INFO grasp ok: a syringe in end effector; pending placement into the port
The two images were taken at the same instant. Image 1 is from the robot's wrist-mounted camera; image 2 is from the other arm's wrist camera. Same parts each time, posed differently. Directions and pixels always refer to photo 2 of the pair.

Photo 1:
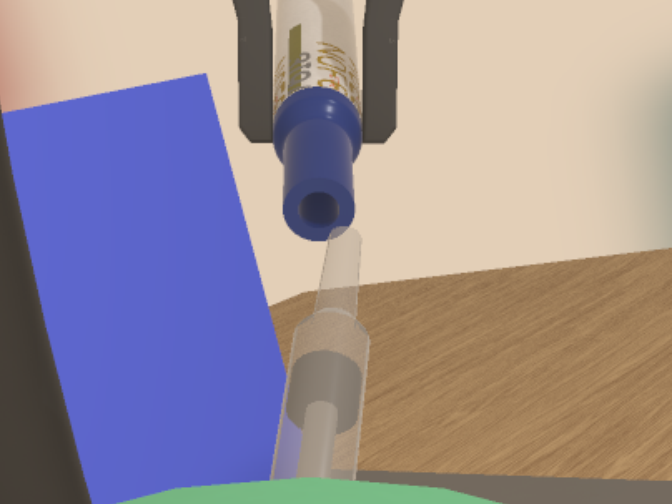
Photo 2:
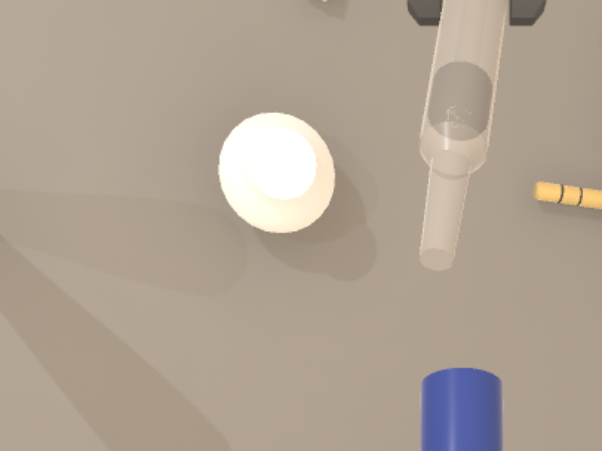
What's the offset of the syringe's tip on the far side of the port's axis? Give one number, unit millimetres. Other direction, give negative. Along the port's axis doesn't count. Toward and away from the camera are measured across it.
-5
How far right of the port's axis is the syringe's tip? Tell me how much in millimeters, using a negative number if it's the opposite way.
-3
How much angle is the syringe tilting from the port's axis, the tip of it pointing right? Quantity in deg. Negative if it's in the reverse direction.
-6
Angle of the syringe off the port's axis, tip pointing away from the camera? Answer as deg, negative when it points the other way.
-7
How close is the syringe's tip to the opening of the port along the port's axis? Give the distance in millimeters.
16 mm

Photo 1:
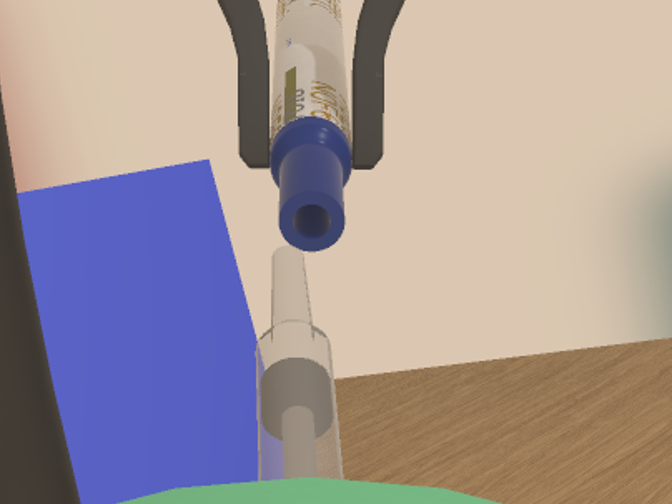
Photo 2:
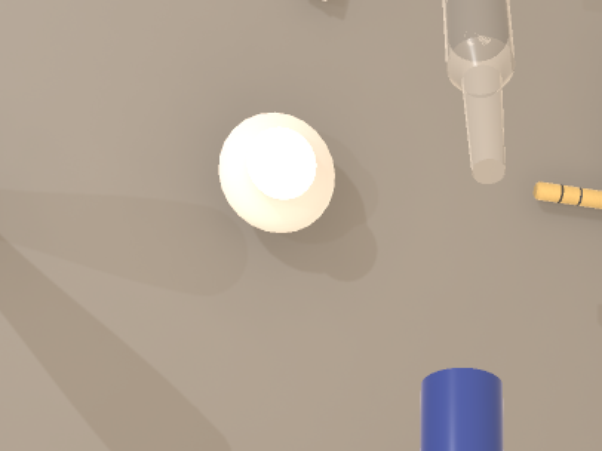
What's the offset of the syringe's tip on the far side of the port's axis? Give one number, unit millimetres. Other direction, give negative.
-9
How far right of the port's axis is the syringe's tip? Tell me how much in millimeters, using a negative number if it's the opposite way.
4
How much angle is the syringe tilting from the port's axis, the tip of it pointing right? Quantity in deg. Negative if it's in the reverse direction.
3
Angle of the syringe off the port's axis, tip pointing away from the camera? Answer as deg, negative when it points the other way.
-7
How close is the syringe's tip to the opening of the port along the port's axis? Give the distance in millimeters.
27 mm
